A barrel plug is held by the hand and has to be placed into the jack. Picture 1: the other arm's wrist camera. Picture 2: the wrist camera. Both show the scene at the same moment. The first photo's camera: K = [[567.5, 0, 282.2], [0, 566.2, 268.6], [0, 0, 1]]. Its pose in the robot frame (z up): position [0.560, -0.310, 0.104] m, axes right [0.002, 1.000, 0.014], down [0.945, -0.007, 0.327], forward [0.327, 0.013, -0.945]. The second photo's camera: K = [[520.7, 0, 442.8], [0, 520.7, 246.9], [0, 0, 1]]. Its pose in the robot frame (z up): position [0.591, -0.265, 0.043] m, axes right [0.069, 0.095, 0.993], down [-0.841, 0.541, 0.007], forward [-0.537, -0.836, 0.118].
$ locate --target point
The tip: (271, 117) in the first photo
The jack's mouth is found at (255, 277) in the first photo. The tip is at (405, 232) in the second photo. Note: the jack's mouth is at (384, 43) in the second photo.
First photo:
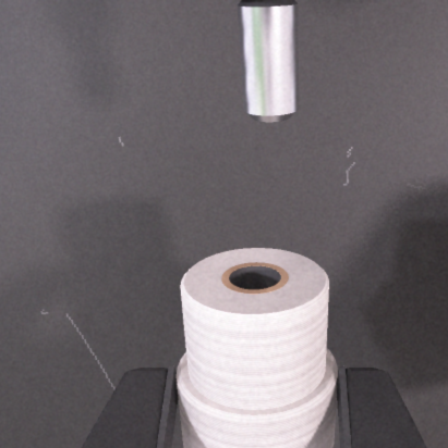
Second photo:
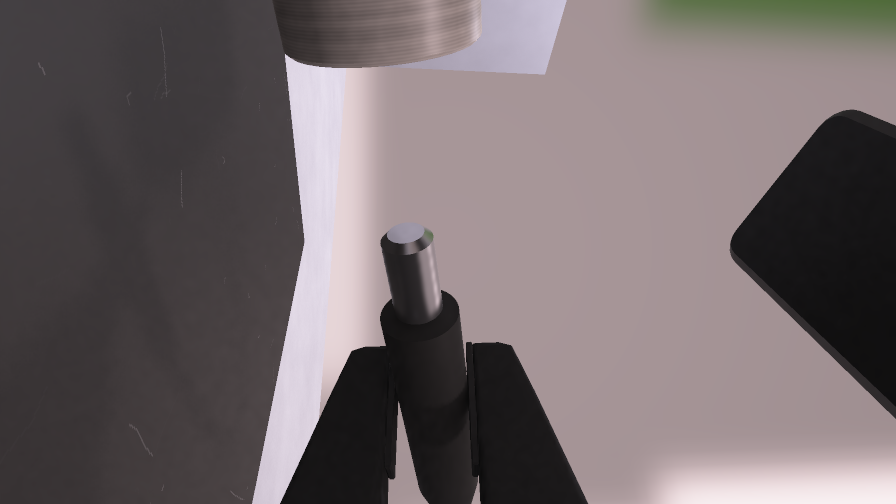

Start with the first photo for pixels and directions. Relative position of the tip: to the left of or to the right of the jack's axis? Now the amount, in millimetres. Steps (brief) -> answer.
Tip at (271, 117), jack at (255, 277)
Gap along the axis ≈ 17.9 mm
Pushed straight in, it lands at (273, 276)
Its miss has a component of 17.8 px right
Scale that way ≈ 8.83 px/mm
Offset = 17.8 / 8.83 = 2.0 mm
So: 2.0 mm right

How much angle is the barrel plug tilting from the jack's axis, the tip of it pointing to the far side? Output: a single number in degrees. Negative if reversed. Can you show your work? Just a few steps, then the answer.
If it were straight, the barrel plug would be seen about 78° from end-on
It's seen about 76° from end-on
Its tail end leans 78 - 76 = 2° to the near side, so its tip points to the far side
So: 2
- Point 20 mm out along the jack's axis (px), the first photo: (250, 96)
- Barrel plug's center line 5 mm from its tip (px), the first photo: (269, 64)
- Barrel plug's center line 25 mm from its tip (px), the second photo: (433, 393)
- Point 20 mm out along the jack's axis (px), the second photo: (408, 239)
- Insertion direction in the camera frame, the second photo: [-0.07, -0.83, -0.55]
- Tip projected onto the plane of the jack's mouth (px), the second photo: (382, 48)
